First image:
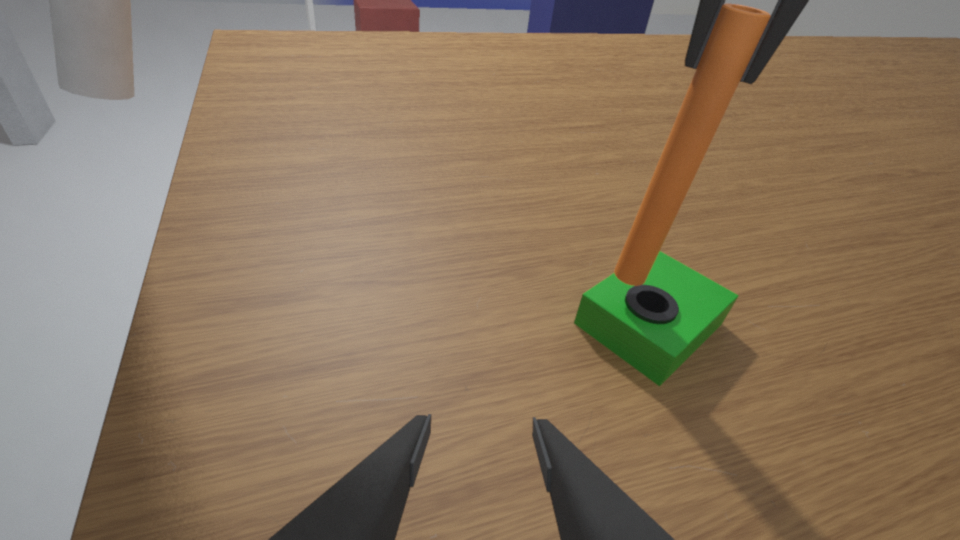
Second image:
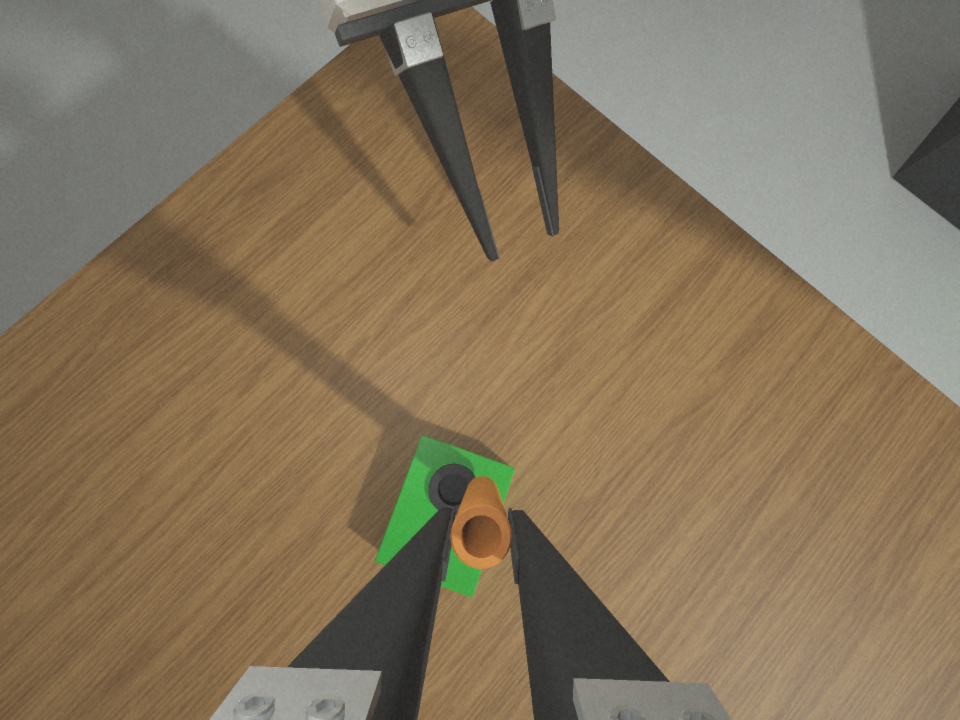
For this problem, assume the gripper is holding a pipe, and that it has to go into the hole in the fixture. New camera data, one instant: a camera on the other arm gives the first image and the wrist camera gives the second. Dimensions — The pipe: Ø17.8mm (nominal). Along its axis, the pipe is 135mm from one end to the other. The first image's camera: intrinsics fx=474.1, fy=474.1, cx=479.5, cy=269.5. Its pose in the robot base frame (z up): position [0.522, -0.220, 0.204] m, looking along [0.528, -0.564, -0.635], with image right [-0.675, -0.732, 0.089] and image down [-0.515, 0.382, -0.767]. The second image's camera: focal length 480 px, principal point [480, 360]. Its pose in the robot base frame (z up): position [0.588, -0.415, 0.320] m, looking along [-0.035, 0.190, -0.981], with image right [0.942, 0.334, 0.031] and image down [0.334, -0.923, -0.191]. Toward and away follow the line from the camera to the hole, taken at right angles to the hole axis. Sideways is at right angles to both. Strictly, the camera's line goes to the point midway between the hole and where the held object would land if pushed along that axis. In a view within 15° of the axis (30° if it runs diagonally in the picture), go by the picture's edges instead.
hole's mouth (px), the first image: [652, 301]
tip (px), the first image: [629, 275]
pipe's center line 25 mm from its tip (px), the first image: [645, 239]
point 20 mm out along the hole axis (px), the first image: [664, 274]
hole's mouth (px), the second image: [453, 489]
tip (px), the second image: [482, 492]
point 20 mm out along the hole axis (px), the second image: [452, 492]
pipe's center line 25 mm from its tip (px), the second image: [482, 496]
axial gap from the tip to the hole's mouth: 11.2 mm
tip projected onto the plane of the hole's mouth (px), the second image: [481, 490]
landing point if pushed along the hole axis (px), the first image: [624, 289]
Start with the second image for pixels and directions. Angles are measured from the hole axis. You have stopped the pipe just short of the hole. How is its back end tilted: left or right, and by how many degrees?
Left, 2.2°
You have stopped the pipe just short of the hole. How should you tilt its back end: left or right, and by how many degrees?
Right, 2.2°
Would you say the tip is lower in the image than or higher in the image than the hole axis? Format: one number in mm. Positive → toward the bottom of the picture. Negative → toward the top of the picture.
0.6
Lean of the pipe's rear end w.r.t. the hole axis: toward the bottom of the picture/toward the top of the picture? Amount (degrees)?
0.9° down
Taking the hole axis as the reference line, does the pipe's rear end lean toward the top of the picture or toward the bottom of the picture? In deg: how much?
0.9° down
